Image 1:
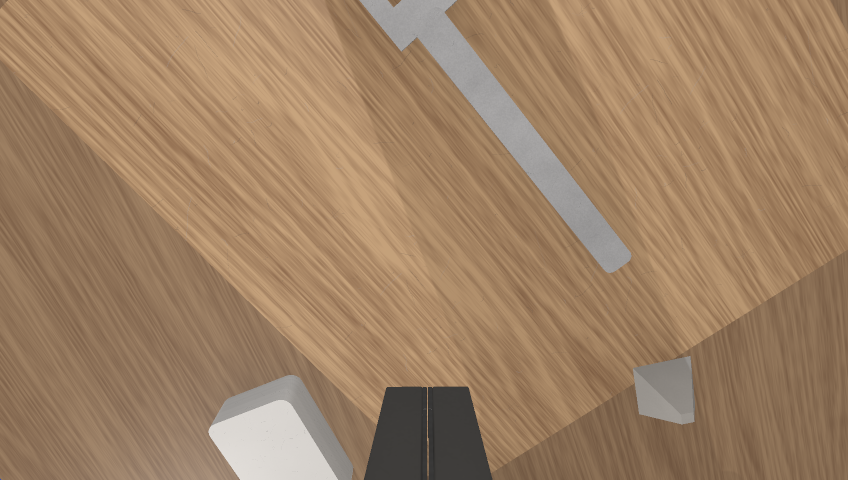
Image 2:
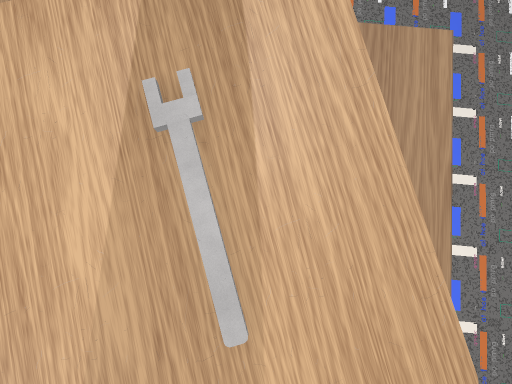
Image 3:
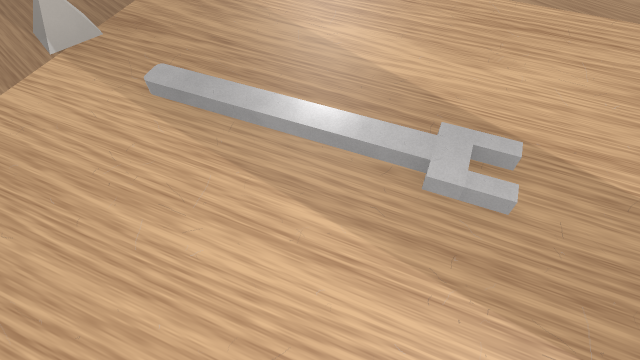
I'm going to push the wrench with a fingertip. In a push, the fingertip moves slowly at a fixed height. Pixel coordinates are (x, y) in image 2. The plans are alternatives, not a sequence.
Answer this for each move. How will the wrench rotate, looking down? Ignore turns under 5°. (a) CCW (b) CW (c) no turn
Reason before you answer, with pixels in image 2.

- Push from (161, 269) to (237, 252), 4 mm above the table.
Center of mass: (197, 190)
Looking along the push, its line passes 49 mm right of the center of mass.
Pushing on the right turns it counterclockwise.
Answer: a

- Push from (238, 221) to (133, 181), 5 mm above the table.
Center of mass: (197, 190)
Looking along the push, its line passes 10 mm left of the center of mass.
Pushing on the left turns it clockwise.
Answer: b
